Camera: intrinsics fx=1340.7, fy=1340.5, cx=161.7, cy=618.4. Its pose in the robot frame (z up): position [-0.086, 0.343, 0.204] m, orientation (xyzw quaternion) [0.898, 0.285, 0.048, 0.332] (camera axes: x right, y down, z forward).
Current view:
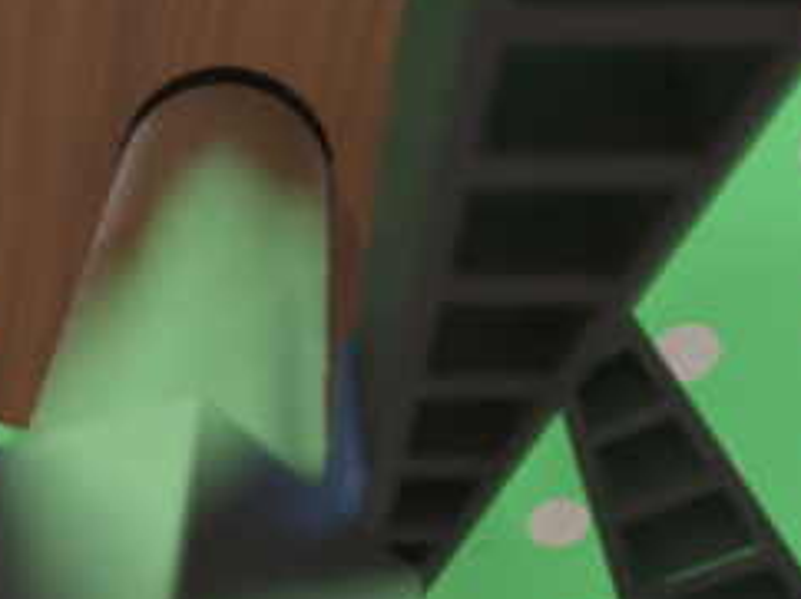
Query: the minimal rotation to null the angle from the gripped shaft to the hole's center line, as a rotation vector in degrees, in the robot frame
[0, 0, 0]
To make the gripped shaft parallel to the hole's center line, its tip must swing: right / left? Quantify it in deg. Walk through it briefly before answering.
Tip at (223, 191)
50 mm back along its center line: (187, 389)
If it were straight, that would be at (187, 389)
The difference has a component of 0.1 px right
At about 10.52 px/mm, that's 0.1 / 10.52 = 0.0 mm
Its tail end leans asin(0.0 / 50) = 0° that way
Answer: 0 degrees
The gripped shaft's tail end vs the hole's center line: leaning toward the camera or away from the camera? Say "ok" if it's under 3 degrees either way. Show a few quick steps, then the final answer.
If it were straight, the gripped shaft would be seen about 21° from end-on
It's seen about 21° from end-on
Its tail end leans 21 - 21 = 0°
Answer: ok
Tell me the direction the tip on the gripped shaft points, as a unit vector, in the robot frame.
[0.00, 0.00, -1.00]
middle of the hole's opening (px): (224, 179)
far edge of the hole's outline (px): (206, 279)
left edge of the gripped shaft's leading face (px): (120, 172)
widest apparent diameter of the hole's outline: 218 px
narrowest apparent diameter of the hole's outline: 213 px
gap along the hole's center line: 2.6 mm
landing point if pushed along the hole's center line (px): (224, 183)
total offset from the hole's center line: 0.6 mm
